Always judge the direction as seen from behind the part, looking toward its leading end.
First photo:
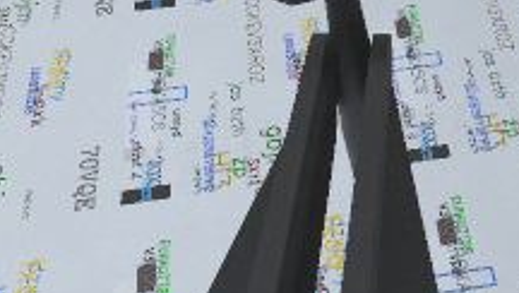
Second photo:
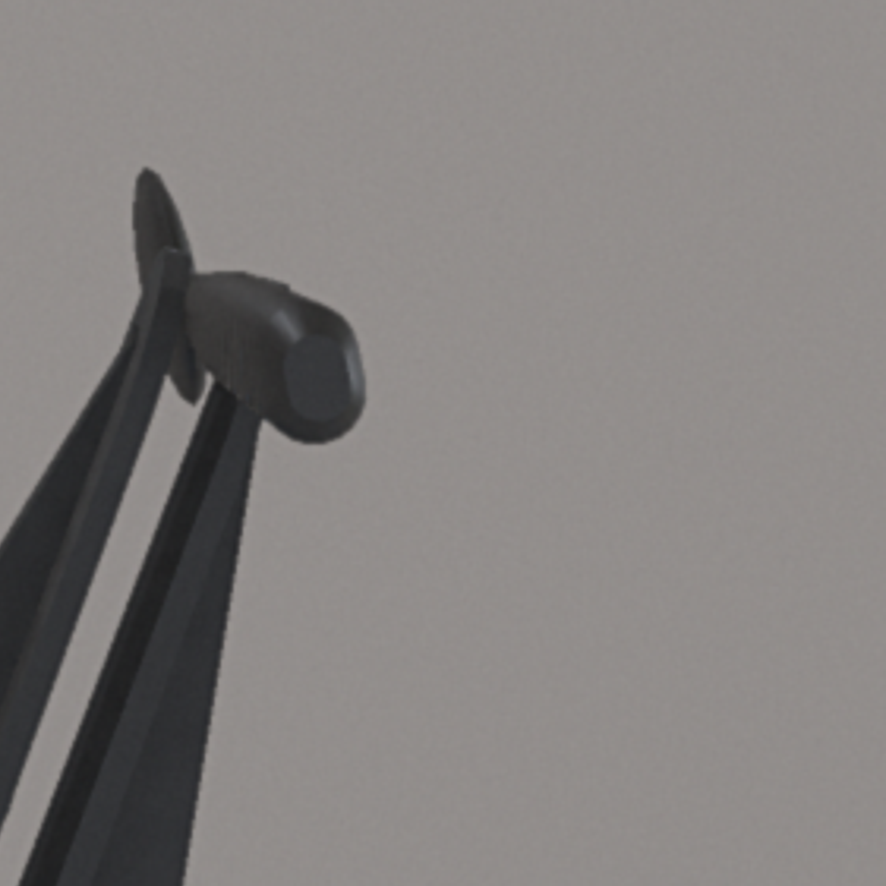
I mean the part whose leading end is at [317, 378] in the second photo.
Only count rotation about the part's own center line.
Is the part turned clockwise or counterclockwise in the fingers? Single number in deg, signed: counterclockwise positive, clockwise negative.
-28.4

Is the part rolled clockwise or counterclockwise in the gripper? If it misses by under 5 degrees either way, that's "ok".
clockwise
